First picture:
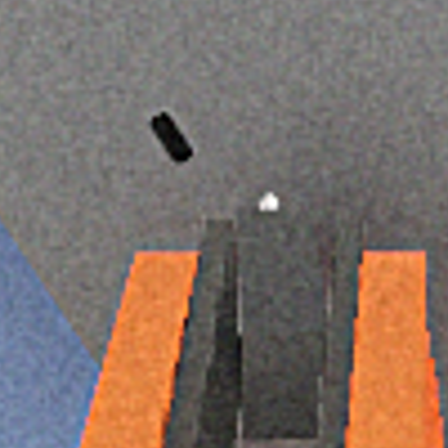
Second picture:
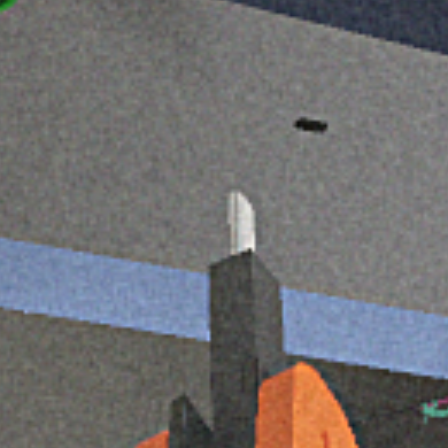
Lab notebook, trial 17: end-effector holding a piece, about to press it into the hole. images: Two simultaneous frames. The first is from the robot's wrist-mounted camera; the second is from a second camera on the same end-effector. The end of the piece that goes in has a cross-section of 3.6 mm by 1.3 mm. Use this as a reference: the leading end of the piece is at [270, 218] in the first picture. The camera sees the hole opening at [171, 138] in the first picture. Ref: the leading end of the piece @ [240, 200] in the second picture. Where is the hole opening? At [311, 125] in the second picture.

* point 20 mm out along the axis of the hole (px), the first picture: [138, 151]
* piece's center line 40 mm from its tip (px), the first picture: [285, 377]
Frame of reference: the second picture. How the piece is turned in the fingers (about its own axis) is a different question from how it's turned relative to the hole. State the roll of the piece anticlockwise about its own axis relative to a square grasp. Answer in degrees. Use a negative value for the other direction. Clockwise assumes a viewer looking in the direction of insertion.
-0.4
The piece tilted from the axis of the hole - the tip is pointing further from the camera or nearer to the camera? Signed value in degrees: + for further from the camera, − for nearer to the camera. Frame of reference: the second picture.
6.6
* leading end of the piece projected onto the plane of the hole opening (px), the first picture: [278, 209]
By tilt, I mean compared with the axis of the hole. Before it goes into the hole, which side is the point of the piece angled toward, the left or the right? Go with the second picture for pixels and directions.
It's angled toward the right.
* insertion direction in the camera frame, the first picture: [0.00, -0.07, 1.00]
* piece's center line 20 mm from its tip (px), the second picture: [247, 353]
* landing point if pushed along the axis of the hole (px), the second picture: [224, 133]
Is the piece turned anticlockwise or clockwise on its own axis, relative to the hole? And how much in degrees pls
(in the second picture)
clockwise, 33.2°
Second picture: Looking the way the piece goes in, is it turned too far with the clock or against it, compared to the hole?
With it
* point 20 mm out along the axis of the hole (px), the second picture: [352, 273]
